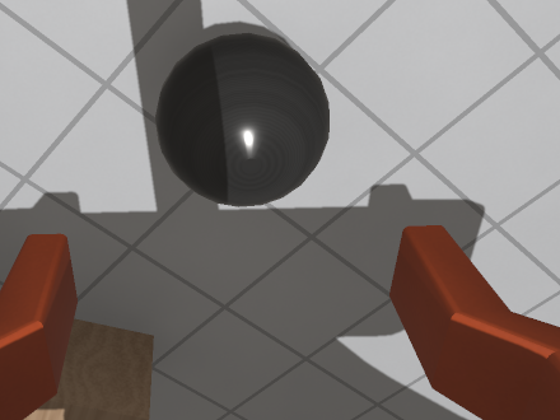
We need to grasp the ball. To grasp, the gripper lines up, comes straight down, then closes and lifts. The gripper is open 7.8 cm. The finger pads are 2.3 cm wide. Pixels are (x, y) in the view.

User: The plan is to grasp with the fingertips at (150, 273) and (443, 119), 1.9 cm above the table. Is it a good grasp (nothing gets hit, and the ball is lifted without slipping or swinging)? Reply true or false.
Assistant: false
